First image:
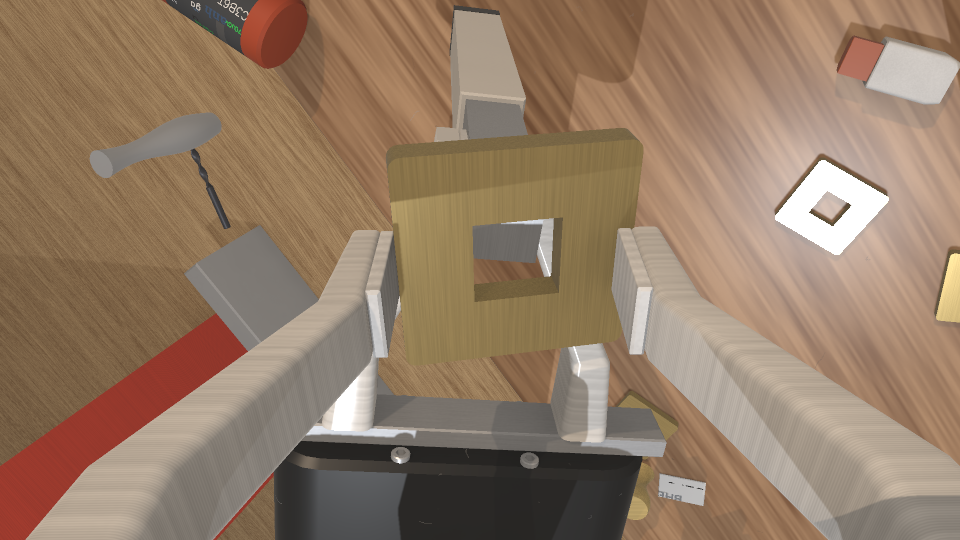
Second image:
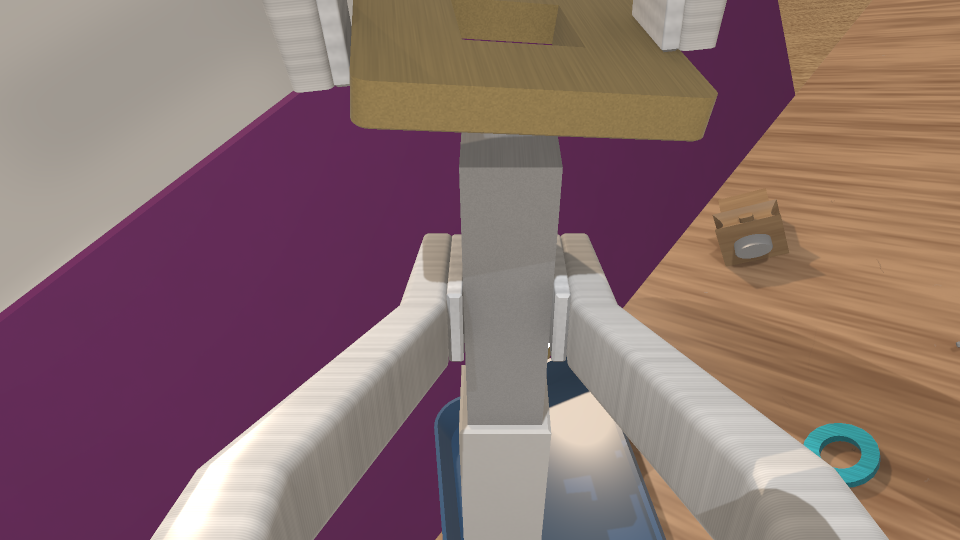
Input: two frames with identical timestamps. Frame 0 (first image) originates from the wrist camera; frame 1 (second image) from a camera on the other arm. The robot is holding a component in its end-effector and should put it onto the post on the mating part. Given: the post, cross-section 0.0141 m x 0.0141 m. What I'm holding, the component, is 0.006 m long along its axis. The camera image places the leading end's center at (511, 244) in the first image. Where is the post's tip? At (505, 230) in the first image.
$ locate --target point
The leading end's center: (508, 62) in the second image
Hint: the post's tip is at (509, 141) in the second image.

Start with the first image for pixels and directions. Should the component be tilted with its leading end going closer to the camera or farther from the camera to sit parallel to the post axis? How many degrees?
1° farther
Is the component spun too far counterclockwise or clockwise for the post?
Counterclockwise
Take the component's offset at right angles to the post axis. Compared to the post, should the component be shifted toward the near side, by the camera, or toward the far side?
Toward the far side, 2.9 mm.
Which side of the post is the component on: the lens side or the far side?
the lens side
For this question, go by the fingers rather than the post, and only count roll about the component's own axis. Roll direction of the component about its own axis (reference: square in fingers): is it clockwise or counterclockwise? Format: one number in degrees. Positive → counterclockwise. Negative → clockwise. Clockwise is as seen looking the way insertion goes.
0
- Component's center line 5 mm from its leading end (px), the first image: (516, 258)
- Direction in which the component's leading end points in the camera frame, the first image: [-0.17, -0.53, 0.83]
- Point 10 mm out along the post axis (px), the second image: (511, 75)
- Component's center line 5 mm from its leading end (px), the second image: (513, 26)
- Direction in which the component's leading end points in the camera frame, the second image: [-0.12, 0.77, 0.63]
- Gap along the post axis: 10.6 mm
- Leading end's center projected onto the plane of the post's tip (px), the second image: (507, 132)
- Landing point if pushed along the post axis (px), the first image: (506, 217)
